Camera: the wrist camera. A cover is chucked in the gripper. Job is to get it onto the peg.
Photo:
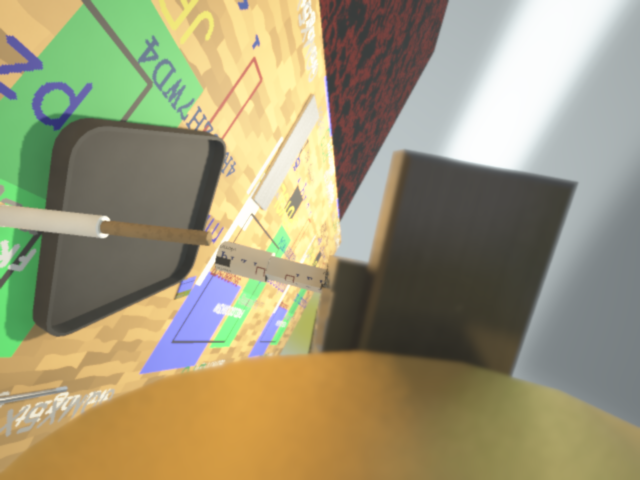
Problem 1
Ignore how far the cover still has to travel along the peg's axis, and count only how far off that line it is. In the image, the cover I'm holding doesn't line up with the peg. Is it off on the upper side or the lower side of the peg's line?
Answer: lower
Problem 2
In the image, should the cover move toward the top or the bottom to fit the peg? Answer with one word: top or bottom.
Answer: top
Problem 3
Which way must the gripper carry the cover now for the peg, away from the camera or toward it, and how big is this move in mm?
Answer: Toward the camera, 2.1 mm.
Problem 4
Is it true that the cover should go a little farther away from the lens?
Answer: No
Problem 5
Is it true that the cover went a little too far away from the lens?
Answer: Yes
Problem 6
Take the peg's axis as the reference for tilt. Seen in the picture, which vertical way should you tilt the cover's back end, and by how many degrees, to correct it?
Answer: Up, 8°
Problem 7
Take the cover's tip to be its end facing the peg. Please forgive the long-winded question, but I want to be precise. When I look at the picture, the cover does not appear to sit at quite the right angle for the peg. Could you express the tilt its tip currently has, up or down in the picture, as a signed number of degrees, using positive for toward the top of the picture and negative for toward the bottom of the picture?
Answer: +8°
